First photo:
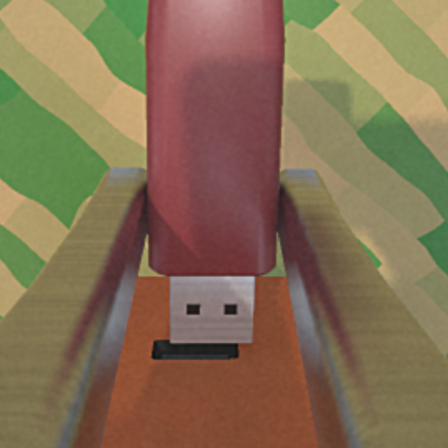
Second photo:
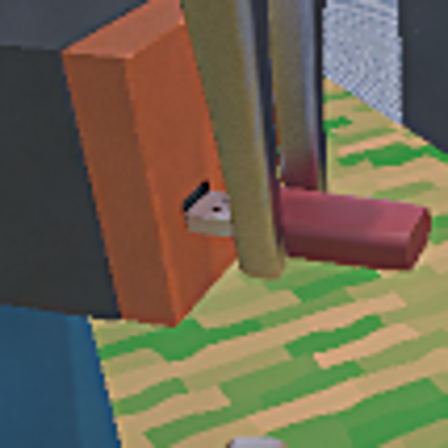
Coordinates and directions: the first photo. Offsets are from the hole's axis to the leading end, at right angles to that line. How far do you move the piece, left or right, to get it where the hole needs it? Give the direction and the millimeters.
2.4 mm left
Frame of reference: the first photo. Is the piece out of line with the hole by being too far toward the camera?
No
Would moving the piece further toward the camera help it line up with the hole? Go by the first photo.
Yes
